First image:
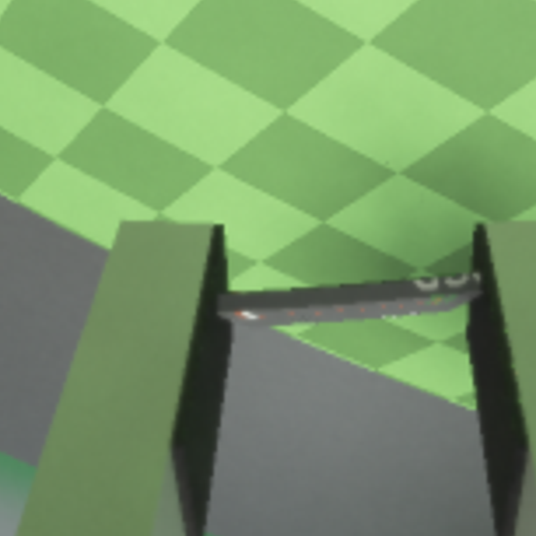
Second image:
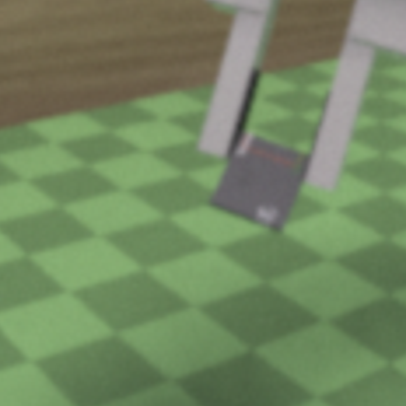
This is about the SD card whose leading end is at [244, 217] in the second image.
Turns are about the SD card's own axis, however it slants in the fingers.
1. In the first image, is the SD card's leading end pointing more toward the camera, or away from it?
Away

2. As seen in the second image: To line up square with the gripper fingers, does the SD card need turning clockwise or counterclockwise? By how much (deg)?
Counterclockwise, 5°

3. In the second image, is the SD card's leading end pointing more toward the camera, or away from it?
Toward
